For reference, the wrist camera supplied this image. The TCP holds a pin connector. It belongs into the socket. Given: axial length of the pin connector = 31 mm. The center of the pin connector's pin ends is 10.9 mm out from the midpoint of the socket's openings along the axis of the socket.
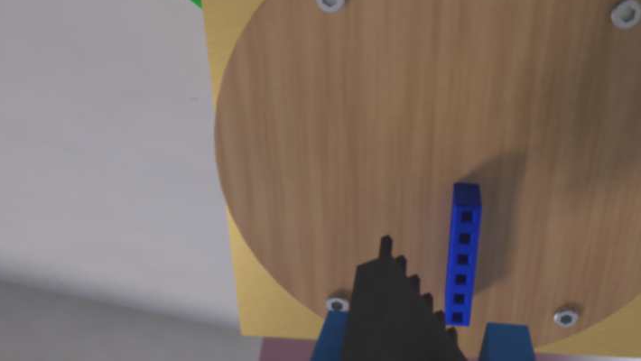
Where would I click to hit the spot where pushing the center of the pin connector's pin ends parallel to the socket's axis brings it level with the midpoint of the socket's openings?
[423, 249]
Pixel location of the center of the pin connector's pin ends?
[421, 286]
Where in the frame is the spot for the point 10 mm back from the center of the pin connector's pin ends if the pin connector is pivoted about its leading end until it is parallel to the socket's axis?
[419, 329]
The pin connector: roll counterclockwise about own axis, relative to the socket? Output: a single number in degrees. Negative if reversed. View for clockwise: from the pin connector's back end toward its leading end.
30
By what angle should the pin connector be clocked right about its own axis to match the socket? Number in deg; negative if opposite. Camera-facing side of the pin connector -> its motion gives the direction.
30
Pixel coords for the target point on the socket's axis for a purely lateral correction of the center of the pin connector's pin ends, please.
[464, 309]
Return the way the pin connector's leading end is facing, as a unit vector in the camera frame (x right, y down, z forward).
[0.02, -0.48, 0.88]
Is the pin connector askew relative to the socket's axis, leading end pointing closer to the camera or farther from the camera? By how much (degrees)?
6° closer
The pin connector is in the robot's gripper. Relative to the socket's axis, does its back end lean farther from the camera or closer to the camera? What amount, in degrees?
6° farther
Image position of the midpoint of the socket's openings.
[462, 269]
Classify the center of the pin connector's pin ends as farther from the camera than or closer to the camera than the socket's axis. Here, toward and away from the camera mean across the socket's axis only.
closer
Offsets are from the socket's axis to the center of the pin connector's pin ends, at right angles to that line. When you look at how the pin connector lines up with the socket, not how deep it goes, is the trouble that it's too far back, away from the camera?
No
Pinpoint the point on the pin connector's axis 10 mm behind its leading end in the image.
[420, 333]
